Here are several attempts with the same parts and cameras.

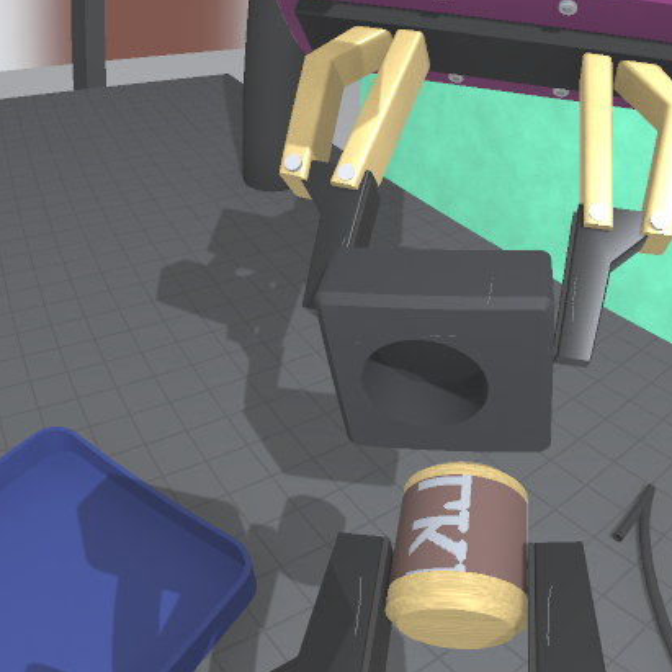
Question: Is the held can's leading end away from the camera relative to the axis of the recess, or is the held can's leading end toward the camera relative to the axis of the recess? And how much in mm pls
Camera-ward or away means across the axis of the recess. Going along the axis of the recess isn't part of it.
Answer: Toward, 3 mm
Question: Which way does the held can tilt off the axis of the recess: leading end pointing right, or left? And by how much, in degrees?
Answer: 0°
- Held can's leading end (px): (466,489)

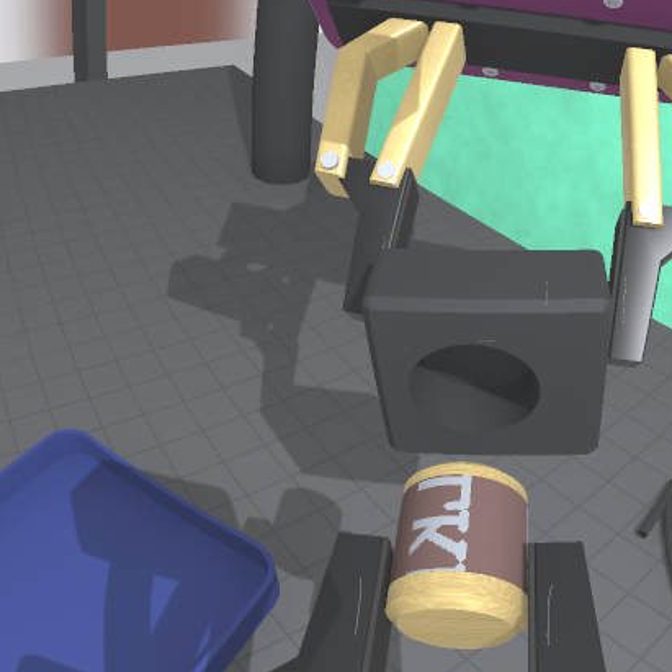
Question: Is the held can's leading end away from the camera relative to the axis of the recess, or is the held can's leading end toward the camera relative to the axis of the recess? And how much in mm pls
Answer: 0 mm
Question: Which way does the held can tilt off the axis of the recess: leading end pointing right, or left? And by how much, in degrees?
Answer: 0°
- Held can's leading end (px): (466,489)

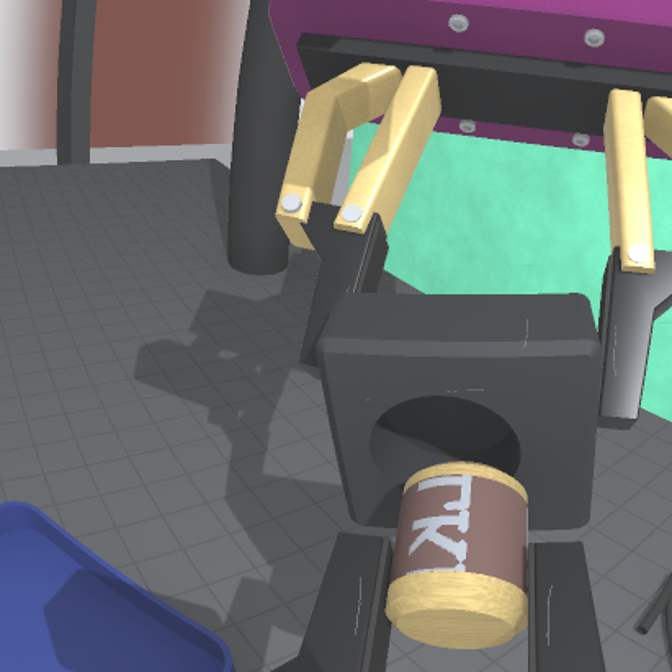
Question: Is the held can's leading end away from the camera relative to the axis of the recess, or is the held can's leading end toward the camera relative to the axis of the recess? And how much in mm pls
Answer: Away, 5 mm
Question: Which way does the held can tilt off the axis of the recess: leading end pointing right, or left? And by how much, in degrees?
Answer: 0°
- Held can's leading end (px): (466,489)

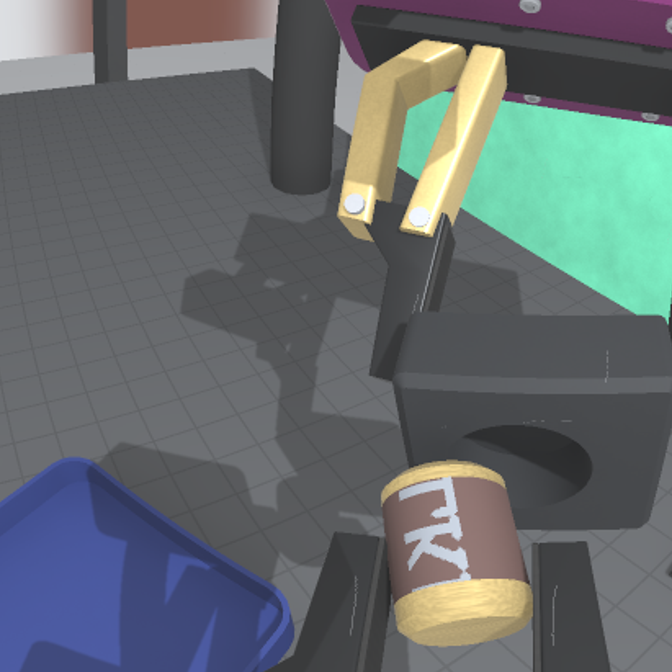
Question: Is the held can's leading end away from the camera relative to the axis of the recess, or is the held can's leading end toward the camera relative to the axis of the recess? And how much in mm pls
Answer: Toward, 1 mm
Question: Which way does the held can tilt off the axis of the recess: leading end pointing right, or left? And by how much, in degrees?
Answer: Left, 15°
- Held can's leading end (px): (441,484)

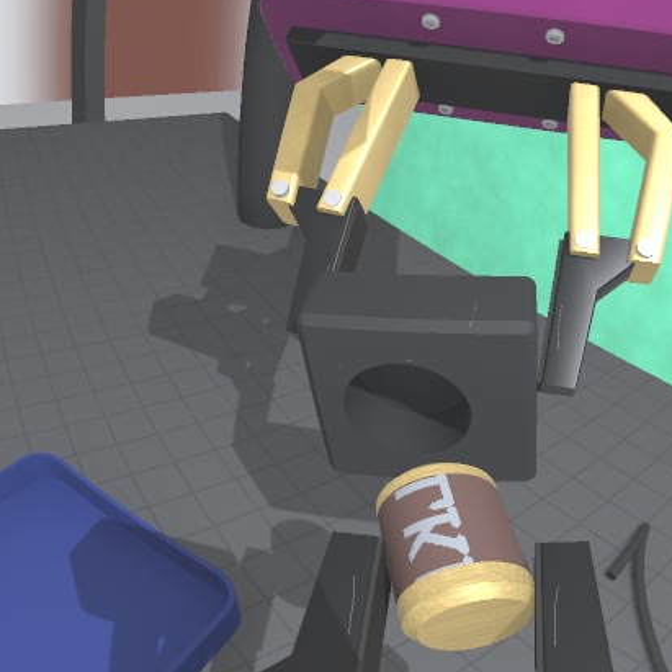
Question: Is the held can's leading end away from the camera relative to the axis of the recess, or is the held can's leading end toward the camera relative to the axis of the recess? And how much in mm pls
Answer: Toward, 4 mm
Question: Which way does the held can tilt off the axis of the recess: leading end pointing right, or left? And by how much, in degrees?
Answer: Left, 18°
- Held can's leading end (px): (434,493)

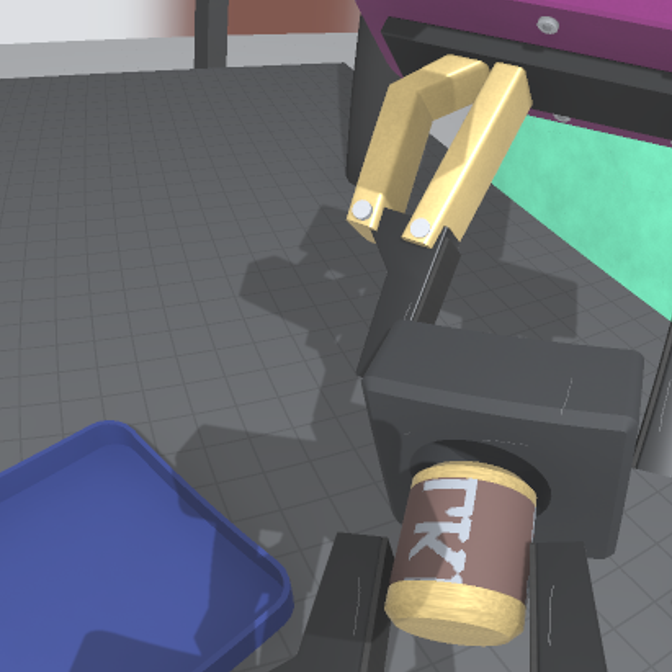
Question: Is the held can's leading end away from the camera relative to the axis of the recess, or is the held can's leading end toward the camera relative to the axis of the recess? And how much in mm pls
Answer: Toward, 7 mm
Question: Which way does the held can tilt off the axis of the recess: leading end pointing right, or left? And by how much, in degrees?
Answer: Left, 8°
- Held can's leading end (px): (475,484)

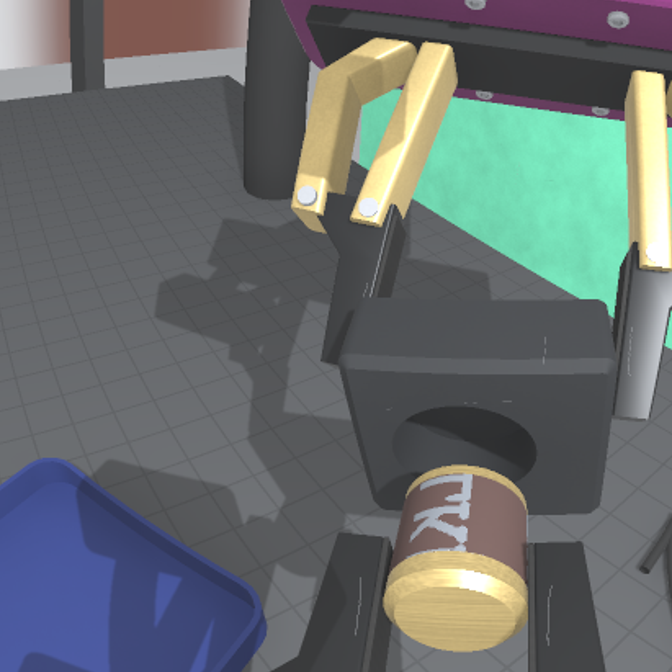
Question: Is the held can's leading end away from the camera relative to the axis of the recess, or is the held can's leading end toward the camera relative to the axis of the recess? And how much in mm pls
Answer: Away, 4 mm
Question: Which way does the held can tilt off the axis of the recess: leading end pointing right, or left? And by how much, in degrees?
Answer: Right, 1°
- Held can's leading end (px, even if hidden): (466,502)

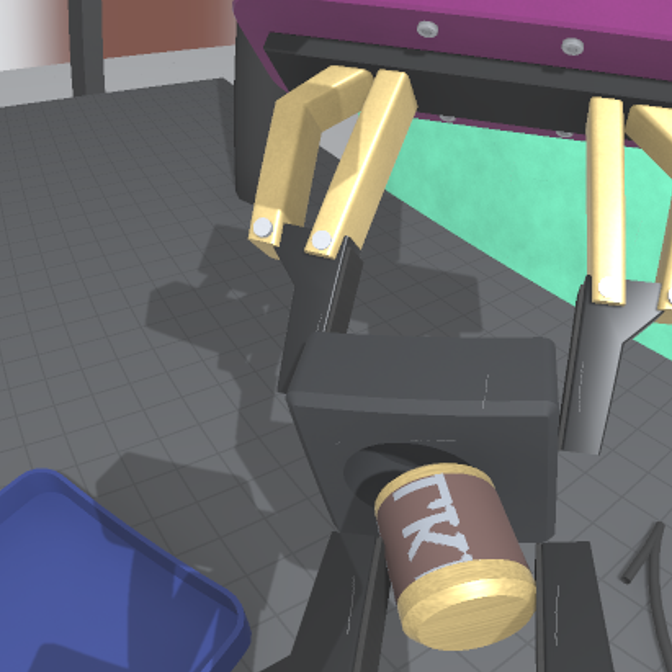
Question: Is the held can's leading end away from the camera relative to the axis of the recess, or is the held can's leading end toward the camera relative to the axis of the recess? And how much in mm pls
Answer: Toward, 6 mm
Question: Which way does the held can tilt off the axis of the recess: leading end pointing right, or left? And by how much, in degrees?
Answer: Left, 17°
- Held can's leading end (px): (433,495)
